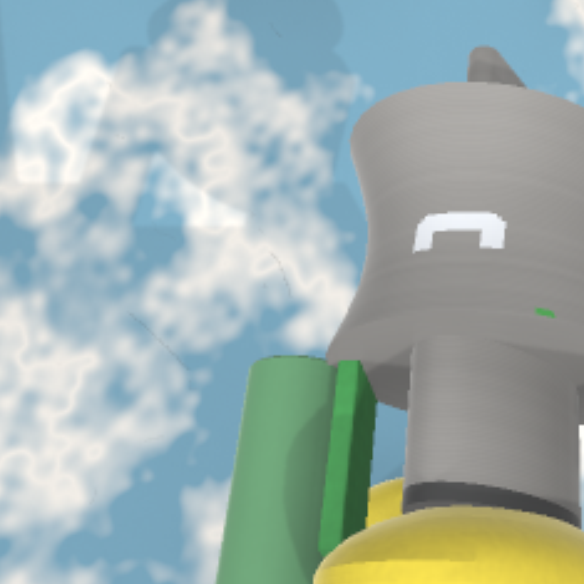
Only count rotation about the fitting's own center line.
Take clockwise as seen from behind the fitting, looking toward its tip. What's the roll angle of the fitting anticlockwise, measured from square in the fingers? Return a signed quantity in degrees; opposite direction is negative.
21.2
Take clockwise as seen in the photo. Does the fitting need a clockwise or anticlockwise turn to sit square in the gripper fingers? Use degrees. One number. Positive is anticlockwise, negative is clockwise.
-21.2
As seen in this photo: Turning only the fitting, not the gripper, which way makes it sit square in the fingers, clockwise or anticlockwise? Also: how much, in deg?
Clockwise, 21.2 degrees
